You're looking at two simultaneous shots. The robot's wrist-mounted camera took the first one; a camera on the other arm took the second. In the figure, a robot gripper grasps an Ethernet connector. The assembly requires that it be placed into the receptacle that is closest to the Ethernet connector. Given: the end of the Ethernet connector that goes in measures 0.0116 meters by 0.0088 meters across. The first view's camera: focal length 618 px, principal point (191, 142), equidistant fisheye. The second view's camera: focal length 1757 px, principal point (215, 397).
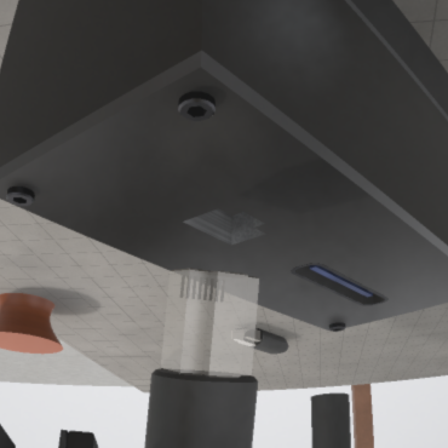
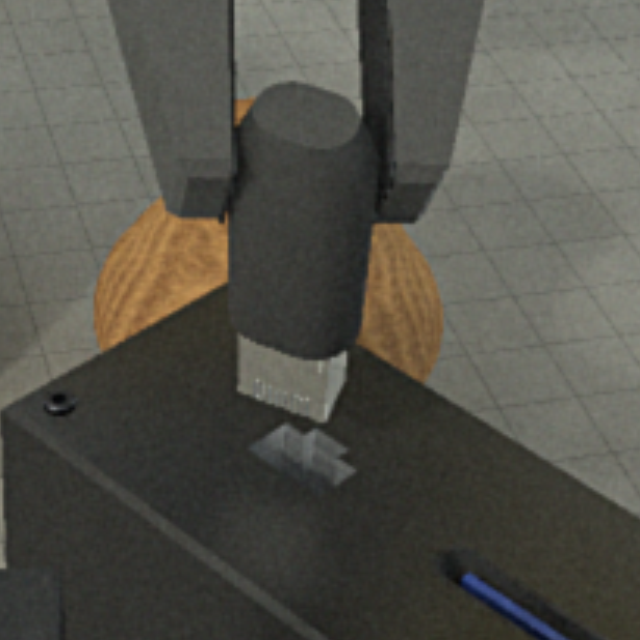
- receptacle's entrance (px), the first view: (225, 228)
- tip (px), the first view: (214, 273)
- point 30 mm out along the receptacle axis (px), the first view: (225, 416)
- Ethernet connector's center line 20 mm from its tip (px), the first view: (202, 406)
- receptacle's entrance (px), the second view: (301, 459)
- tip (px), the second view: (291, 388)
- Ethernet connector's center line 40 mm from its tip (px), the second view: (302, 177)
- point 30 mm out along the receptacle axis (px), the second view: (323, 269)
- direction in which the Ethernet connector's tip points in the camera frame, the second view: [0.00, 0.56, 0.83]
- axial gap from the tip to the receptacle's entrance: 0.9 cm
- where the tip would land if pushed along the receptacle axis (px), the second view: (285, 441)
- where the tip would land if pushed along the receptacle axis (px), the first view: (214, 218)
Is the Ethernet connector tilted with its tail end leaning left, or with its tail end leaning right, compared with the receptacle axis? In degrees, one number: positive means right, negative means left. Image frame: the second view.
-1
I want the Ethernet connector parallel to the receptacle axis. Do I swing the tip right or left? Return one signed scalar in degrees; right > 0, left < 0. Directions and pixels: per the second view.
-1
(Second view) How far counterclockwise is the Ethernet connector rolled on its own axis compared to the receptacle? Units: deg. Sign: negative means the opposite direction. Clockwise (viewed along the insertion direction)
21
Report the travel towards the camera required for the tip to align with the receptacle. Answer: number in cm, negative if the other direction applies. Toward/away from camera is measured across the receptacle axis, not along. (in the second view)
0.3
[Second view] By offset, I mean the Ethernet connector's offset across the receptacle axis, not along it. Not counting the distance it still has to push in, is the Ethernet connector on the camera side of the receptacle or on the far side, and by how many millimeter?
On the far side, 3 mm.
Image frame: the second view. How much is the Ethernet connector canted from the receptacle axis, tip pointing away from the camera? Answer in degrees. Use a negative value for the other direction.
16
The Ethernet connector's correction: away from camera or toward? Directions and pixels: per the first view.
Away from the camera.
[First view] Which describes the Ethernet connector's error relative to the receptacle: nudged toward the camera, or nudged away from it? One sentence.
It's nudged toward the camera.
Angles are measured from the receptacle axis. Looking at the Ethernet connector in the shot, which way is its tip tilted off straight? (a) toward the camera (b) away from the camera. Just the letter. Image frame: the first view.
a
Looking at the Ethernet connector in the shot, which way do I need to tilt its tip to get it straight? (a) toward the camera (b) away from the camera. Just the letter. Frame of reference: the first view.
b
